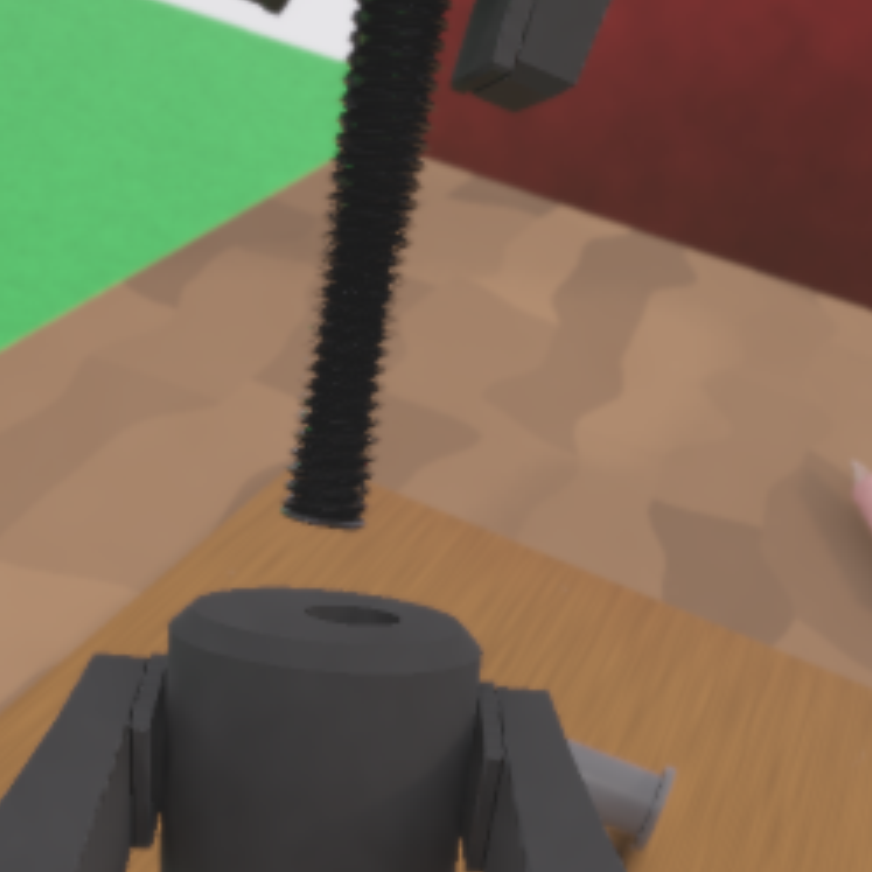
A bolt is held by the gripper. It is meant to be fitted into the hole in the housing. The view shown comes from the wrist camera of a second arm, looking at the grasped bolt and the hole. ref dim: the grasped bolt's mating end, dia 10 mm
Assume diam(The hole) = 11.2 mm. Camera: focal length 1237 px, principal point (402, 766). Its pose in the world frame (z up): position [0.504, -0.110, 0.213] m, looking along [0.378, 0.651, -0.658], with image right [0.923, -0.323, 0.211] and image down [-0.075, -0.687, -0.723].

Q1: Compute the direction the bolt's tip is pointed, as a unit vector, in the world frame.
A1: [-0.11, -0.38, -0.92]
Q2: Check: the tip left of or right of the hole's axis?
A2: Left
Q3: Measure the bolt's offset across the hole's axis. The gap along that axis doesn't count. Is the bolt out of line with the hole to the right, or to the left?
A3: left
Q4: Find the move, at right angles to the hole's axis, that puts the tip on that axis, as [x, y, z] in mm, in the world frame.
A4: [4.3, -0.8, 0.2]
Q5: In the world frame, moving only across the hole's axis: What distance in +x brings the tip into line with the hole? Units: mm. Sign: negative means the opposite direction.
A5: 4.3
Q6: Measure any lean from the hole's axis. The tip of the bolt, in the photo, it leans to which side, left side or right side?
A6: left
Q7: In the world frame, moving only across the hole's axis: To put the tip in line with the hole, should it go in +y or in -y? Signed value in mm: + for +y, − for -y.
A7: -0.8
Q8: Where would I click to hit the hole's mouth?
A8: (353, 615)
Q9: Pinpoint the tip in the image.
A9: (322, 521)
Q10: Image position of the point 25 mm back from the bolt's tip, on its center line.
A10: (359, 284)
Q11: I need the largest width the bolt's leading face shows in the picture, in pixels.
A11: 86 px
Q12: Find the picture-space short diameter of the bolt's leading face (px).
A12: 12 px
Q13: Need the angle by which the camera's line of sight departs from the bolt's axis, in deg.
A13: 82 degrees
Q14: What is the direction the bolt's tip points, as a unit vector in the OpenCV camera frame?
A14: [-0.17, 0.93, 0.32]
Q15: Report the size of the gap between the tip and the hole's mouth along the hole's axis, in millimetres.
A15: 10.4 mm
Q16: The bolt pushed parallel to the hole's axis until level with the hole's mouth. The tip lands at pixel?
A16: (315, 613)
